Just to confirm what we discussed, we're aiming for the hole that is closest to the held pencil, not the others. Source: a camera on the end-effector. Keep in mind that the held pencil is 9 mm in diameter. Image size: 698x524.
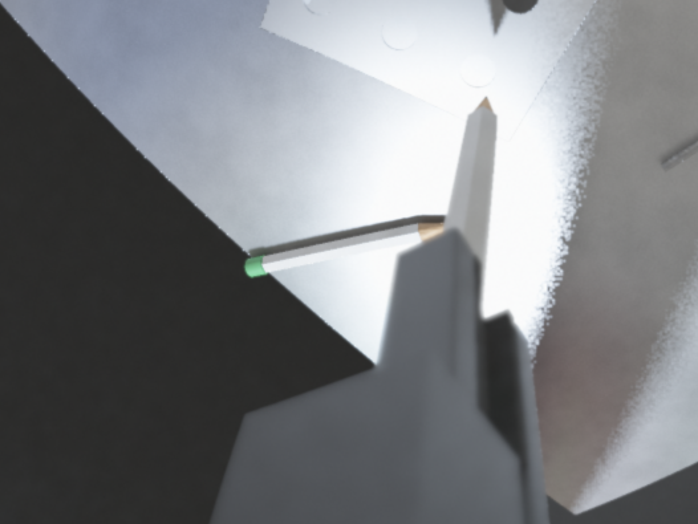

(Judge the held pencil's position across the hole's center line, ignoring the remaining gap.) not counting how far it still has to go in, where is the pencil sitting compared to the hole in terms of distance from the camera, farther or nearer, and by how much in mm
farther, 1.7 mm
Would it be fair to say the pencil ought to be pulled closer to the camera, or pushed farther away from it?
pulled
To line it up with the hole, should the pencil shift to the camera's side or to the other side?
the camera's side
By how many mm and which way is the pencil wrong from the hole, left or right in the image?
2.5 mm right
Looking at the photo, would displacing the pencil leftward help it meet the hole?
Yes
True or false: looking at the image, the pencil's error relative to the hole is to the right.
True
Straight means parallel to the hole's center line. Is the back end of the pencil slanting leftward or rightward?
It slants leftward.
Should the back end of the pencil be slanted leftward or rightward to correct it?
It should be slanted rightward.
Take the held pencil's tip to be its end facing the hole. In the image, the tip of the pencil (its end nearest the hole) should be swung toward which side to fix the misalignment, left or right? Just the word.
left
